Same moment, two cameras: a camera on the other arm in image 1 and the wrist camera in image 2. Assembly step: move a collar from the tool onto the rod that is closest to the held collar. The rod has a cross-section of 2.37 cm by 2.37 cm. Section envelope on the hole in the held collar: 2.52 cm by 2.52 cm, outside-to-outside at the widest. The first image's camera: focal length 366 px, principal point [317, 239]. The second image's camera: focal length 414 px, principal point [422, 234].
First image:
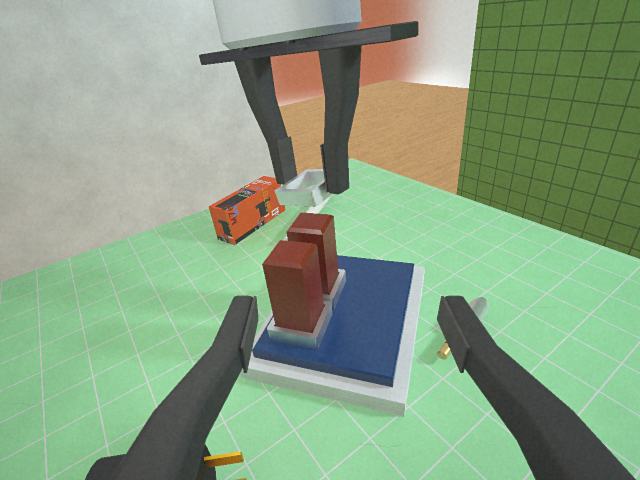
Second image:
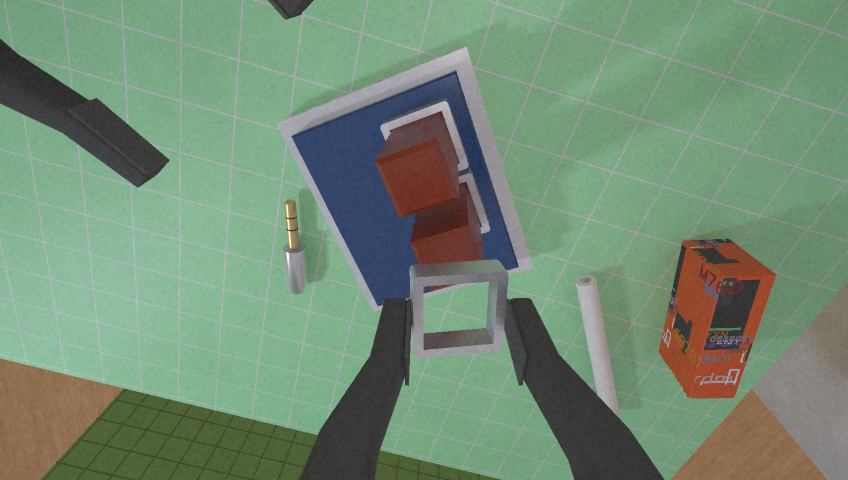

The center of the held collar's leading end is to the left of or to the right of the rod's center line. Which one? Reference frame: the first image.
right
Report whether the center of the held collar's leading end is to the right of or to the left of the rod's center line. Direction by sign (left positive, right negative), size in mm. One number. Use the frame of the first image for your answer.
-3.8
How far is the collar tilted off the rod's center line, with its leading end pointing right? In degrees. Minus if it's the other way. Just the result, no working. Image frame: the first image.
12
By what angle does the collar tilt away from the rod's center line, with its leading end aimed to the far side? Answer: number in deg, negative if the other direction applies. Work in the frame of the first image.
-5
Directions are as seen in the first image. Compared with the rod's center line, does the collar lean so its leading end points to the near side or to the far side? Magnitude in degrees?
near side, 5°
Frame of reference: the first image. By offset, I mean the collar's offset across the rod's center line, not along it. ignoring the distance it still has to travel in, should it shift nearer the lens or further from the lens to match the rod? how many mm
nearer the lens, 7.2 mm
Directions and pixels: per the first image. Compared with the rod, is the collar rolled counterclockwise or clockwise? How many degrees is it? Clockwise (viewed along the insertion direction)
clockwise, 21°
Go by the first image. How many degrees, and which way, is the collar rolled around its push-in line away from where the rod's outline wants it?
21° clockwise.
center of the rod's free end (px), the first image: [310, 220]
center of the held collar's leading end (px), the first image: [313, 193]
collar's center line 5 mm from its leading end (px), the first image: [310, 186]
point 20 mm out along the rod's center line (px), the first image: [306, 191]
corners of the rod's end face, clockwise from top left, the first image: [301, 212], [329, 214], [320, 229], [290, 227]
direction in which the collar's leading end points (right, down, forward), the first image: [0.30, 0.84, 0.45]
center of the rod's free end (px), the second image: [449, 262]
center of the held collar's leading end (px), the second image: [454, 301]
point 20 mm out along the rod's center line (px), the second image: [448, 291]
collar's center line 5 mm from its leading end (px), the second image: [457, 309]
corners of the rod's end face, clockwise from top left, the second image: [416, 248], [465, 233], [481, 275], [433, 289]
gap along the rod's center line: 14.8 mm
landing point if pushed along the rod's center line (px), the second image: [454, 279]
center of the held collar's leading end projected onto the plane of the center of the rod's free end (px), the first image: [315, 214]
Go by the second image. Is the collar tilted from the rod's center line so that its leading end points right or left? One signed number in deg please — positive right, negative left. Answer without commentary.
-12
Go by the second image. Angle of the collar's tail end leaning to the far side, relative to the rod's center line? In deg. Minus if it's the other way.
-4
